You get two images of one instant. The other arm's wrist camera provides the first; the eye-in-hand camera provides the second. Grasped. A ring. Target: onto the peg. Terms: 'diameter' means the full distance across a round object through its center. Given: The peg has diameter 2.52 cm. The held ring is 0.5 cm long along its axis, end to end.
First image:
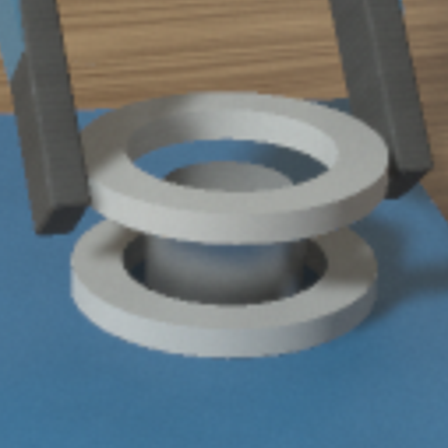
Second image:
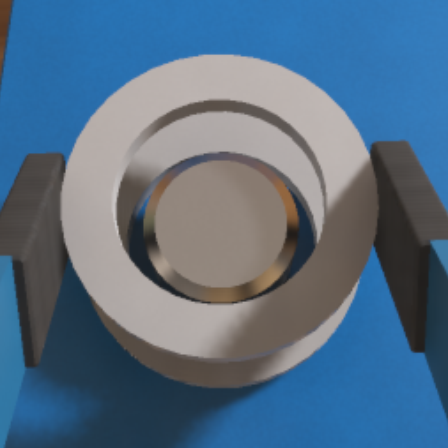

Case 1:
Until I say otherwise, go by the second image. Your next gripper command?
It's lined up and straight, so push it straight on.
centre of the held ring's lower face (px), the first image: (231, 179)
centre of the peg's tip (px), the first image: (227, 187)
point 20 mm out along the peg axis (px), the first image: (230, 68)
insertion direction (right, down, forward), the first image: [-0.06, 0.89, 0.45]
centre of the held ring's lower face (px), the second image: (219, 207)
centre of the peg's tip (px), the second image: (220, 222)
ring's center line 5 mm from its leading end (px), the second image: (219, 198)
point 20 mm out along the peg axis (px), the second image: (218, 185)
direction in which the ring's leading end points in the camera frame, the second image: [0.00, 0.32, 0.95]
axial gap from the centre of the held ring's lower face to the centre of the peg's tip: 2.2 mm
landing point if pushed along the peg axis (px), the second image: (220, 211)
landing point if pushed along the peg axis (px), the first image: (230, 192)
